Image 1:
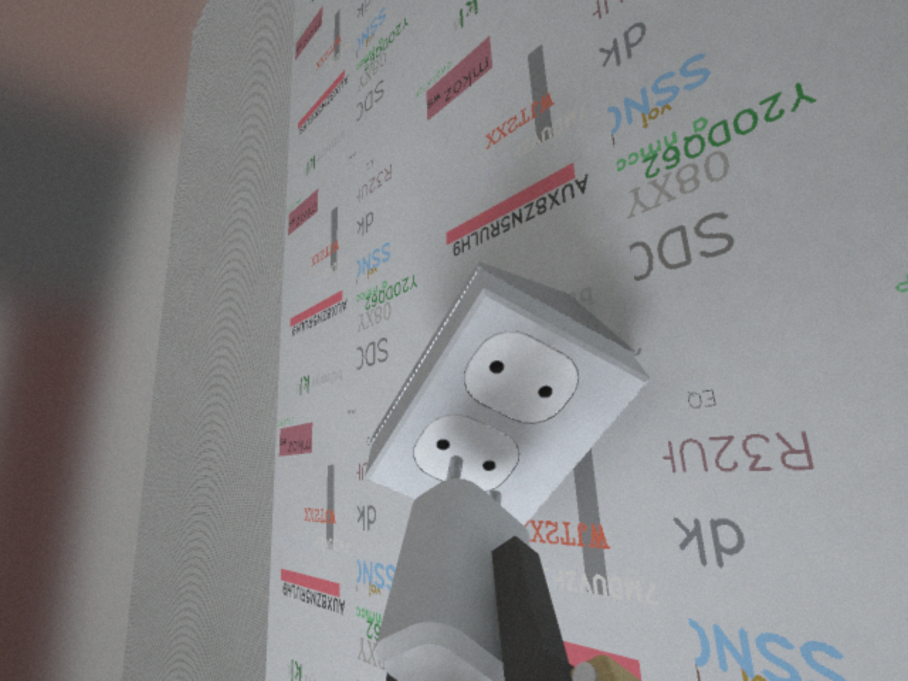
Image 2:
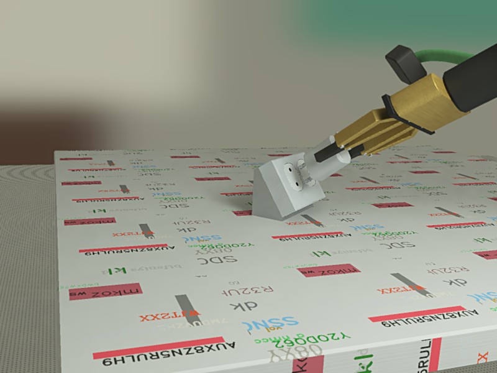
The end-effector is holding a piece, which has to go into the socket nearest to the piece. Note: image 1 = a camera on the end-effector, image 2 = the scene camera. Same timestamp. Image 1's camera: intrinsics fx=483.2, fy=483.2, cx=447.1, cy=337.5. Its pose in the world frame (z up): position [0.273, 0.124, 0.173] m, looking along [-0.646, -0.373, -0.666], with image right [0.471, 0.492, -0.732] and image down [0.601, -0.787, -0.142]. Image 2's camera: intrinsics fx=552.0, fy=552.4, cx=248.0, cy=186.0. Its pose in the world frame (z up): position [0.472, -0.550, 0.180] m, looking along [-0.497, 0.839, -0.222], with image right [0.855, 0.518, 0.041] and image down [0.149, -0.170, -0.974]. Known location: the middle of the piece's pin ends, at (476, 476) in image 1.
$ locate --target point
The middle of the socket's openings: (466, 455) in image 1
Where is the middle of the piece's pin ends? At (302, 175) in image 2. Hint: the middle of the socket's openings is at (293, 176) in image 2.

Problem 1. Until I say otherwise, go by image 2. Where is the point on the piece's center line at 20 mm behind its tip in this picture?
(314, 167)
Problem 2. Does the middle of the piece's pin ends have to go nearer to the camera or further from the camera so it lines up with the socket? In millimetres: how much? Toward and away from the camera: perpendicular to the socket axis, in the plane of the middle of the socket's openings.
1 mm nearer
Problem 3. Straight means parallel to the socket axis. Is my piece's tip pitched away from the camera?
Yes.
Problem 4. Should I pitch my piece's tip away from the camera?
No.
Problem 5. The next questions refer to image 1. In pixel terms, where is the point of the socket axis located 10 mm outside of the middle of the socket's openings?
(467, 474)
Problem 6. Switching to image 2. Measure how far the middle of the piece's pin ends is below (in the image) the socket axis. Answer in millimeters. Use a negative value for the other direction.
3
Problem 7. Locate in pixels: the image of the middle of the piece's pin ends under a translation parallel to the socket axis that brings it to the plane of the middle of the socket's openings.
(295, 178)
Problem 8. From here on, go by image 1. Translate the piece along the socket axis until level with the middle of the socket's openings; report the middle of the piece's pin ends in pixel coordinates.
(474, 456)
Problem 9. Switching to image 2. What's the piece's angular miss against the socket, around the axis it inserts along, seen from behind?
16 degrees clockwise
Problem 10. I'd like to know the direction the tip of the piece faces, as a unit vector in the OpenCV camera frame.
[-0.63, 0.46, 0.62]
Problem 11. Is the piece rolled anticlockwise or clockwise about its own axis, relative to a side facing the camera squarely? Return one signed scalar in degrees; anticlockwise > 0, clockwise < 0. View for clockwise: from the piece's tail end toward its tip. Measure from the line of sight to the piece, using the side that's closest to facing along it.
-24
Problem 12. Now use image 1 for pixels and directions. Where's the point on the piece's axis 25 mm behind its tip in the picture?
(468, 539)
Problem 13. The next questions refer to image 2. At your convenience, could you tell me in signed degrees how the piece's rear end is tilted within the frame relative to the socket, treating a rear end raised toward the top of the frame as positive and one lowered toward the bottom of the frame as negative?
+6°
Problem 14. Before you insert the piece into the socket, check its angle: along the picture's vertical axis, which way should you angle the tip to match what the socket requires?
Up
